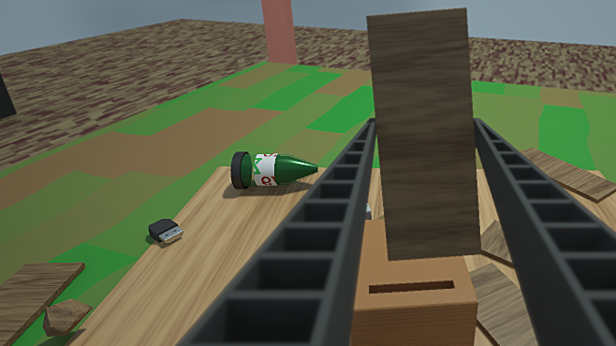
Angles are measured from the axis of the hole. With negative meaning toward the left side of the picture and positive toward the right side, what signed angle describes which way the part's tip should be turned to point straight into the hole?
-6°
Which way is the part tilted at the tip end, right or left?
Right
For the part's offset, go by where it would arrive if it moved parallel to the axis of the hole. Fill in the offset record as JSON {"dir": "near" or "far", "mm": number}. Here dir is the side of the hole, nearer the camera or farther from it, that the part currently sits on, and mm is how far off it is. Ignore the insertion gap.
{"dir": "near", "mm": 10}
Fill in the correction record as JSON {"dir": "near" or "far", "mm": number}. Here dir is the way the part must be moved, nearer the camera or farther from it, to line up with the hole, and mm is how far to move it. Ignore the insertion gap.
{"dir": "far", "mm": 10}
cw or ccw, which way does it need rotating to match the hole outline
ccw
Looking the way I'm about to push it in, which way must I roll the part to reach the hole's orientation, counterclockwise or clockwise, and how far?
Counterclockwise, 5°.
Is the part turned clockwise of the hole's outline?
Yes.
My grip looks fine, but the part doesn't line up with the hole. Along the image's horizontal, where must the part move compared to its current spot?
To the left of it.
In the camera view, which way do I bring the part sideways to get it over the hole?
To the left
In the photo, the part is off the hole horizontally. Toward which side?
The right side
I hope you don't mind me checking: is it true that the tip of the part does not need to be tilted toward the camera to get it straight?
Yes
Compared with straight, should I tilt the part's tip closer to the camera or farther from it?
Farther from the camera.
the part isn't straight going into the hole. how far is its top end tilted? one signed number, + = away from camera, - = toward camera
+17°
